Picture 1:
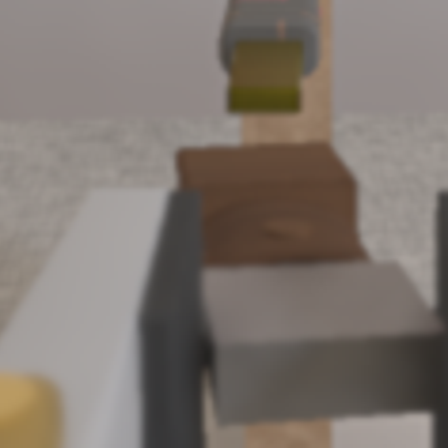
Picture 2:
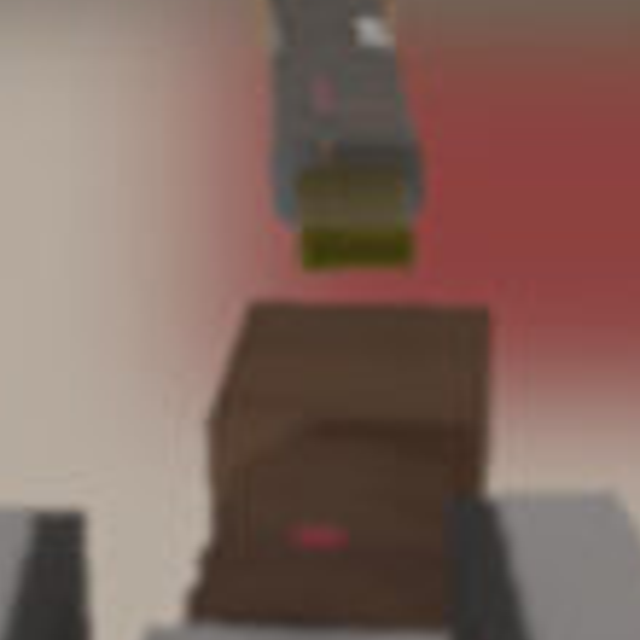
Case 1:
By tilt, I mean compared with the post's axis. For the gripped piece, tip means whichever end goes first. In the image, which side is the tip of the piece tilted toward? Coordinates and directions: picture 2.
Right
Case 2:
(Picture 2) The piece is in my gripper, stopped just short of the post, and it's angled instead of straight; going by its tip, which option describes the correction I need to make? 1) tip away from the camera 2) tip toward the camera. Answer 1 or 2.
1
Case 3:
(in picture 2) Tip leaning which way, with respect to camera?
Toward the camera.
